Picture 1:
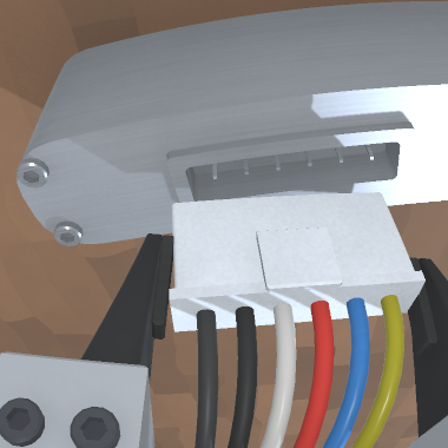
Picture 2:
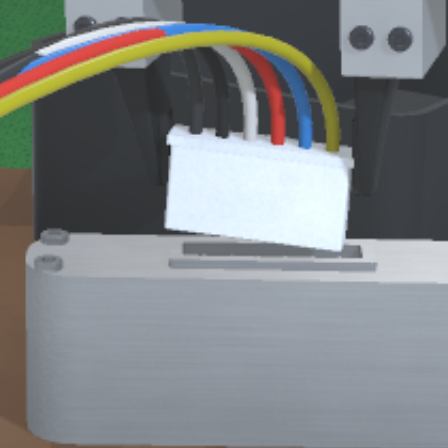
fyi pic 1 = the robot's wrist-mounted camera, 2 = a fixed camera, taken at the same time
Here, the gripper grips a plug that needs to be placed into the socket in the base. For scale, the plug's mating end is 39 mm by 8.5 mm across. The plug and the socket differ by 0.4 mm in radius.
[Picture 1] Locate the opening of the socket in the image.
[295, 171]
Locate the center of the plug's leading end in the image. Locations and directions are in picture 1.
[279, 212]
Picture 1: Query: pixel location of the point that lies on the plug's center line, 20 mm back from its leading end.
[299, 300]
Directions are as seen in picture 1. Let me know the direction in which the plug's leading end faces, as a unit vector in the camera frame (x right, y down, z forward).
[-0.05, -0.80, 0.59]
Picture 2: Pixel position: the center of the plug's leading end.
[254, 234]
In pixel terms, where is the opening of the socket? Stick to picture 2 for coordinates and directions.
[272, 250]
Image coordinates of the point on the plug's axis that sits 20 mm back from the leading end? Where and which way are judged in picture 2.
[263, 147]
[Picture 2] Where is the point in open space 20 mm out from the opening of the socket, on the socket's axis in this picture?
[274, 163]
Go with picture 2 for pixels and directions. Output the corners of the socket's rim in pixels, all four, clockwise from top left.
[182, 241], [360, 245], [363, 258], [182, 255]
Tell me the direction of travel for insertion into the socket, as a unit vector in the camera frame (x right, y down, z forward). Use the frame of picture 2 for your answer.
[-0.04, 0.94, 0.34]
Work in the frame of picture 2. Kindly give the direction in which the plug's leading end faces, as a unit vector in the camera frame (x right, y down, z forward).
[-0.10, 0.94, 0.33]
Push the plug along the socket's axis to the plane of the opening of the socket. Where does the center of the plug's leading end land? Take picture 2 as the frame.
[254, 256]
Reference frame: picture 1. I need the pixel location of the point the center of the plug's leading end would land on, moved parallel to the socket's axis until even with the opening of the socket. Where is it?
[276, 193]
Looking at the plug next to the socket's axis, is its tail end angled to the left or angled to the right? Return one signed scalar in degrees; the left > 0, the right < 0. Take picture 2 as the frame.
-3.7
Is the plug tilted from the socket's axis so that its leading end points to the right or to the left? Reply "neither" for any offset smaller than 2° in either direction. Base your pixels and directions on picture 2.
left
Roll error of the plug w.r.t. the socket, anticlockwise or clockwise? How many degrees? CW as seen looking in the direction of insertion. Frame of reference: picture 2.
clockwise, 9.3°
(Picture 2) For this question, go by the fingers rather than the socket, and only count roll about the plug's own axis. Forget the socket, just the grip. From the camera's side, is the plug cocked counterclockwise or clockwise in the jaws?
counterclockwise
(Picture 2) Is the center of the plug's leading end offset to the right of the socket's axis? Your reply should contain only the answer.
no
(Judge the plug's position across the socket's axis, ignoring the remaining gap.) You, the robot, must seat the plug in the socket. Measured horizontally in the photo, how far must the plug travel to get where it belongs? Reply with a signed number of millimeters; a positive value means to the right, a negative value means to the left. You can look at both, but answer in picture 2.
+4 mm
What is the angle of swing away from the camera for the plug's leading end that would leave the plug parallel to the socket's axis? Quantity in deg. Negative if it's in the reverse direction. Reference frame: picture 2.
+0.2
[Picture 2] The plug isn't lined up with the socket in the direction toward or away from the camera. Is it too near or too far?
Too near
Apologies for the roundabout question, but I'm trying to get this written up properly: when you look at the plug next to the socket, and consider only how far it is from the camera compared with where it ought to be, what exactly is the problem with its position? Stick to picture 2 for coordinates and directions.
It's too close to the camera
